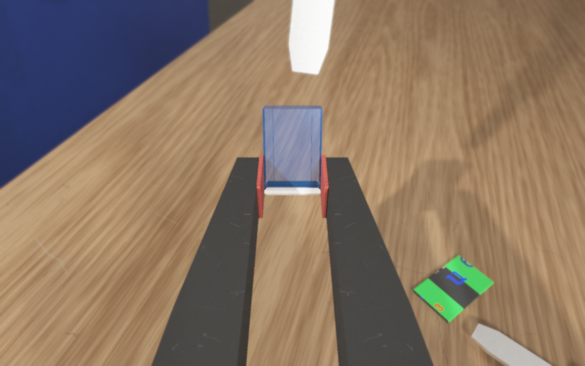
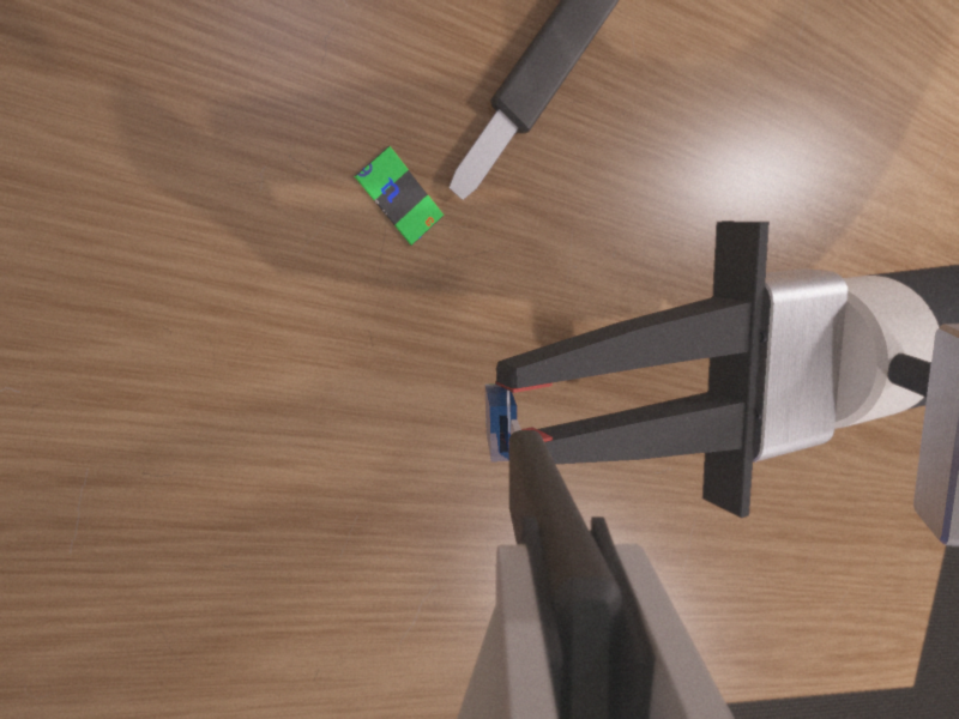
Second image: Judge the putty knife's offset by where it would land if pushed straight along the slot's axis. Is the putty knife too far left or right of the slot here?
right

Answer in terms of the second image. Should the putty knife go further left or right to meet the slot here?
left

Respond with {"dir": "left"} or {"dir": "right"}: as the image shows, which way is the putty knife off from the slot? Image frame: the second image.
{"dir": "right"}

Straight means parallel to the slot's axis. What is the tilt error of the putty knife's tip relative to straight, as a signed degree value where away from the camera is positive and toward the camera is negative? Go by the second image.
+7°

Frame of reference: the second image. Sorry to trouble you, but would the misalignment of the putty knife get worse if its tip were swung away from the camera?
Yes

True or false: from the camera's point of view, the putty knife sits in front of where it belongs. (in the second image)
True

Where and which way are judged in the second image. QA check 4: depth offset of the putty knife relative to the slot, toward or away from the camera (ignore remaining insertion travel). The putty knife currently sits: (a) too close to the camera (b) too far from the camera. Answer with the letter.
a

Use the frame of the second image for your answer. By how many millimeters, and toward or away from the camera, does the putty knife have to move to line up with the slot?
3.5 mm away from the camera.
